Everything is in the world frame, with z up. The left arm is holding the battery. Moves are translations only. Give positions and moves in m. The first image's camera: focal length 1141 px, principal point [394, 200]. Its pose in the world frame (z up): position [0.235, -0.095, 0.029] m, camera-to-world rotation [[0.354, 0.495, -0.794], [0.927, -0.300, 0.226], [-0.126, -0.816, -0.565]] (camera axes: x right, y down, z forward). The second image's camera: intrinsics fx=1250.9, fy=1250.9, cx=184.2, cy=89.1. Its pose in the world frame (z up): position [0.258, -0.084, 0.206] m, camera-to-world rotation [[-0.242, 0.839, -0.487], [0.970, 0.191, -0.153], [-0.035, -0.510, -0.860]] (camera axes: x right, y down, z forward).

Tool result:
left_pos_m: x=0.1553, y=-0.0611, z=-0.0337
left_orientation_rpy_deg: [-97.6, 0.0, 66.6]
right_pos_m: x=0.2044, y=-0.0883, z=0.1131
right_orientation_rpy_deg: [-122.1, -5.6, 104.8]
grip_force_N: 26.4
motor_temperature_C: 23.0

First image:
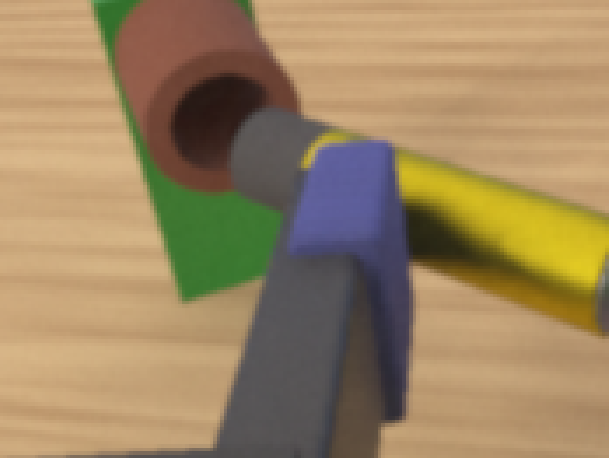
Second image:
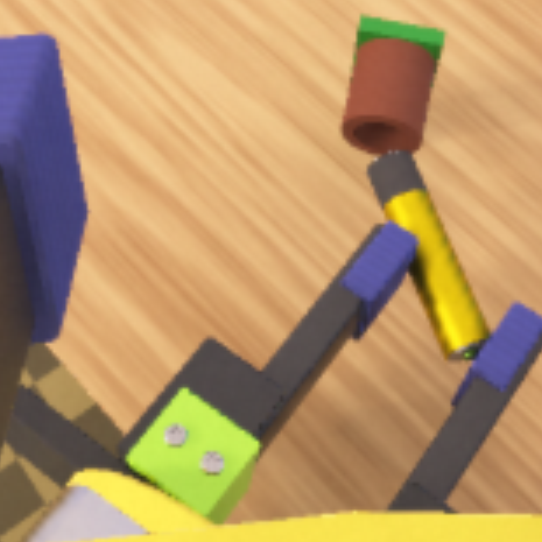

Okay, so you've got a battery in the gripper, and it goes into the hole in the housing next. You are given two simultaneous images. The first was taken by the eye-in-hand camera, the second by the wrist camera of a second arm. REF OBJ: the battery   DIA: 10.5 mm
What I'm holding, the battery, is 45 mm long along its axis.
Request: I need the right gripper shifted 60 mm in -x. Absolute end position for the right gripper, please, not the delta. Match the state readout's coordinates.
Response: x=0.1444, y=-0.0883, z=0.1131
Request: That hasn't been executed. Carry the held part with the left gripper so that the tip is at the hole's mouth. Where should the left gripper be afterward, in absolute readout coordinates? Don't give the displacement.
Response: x=0.1508, y=-0.0637, z=-0.0314
